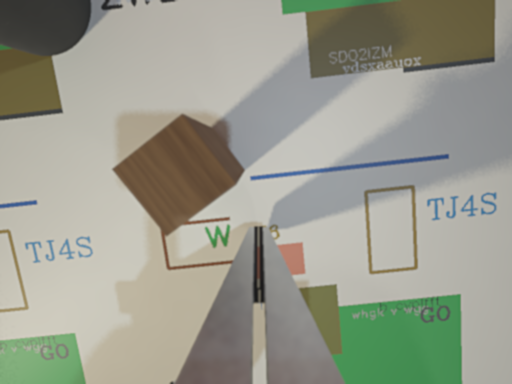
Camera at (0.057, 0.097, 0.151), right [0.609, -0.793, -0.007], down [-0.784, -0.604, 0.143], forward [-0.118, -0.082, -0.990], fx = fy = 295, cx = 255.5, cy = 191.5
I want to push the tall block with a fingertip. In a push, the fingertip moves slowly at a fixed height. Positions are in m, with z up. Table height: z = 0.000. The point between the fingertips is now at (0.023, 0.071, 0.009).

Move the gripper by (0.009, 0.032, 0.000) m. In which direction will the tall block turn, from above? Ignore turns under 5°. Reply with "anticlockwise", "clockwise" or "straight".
straight

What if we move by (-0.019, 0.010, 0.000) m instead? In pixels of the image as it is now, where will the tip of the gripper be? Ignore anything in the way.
(219, 253)

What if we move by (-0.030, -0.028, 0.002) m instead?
(266, 314)
